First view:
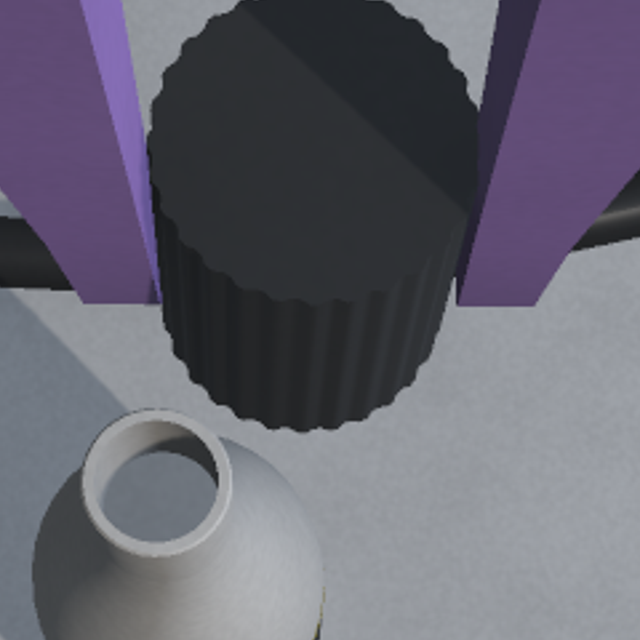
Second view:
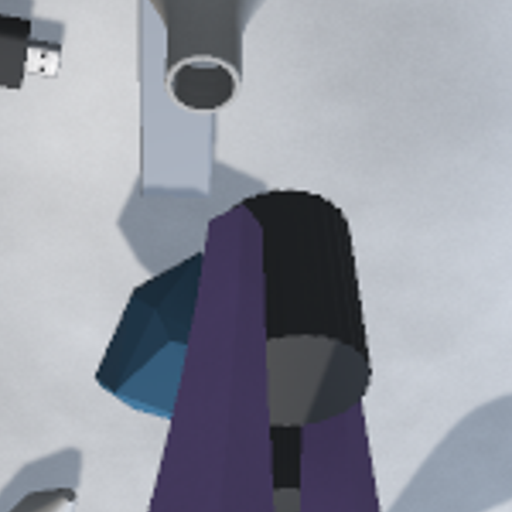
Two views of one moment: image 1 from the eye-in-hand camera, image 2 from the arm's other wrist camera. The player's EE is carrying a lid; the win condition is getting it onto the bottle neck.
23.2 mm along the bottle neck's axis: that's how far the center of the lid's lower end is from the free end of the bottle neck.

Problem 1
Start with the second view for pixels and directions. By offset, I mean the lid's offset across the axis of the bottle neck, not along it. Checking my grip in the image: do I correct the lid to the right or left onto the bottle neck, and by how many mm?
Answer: Left, 9.8 mm
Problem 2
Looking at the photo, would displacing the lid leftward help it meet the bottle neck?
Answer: Yes
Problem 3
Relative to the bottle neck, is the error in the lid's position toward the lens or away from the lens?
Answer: Away from the lens
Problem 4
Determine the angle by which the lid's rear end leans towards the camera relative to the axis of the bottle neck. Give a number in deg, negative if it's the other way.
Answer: 0
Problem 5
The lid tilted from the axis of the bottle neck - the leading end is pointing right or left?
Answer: left
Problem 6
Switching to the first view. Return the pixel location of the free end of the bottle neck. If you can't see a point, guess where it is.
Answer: (156, 481)
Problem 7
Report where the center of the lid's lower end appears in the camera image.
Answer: (302, 296)
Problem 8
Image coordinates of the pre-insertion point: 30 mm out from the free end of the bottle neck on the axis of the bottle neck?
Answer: (127, 356)
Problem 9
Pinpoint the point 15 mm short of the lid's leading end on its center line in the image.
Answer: (310, 198)
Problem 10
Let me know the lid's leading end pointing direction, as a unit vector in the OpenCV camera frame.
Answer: [-0.04, 0.16, 0.99]
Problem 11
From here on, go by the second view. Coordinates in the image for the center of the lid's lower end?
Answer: (282, 237)
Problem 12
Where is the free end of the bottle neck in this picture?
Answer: (203, 85)
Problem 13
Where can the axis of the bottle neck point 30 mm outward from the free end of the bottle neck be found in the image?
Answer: (197, 250)
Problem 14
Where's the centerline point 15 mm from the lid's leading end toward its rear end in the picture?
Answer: (291, 332)
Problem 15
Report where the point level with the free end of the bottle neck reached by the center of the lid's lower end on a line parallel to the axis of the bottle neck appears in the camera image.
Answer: (277, 114)
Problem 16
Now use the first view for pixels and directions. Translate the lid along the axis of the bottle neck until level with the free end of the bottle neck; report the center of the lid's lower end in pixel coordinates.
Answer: (298, 400)
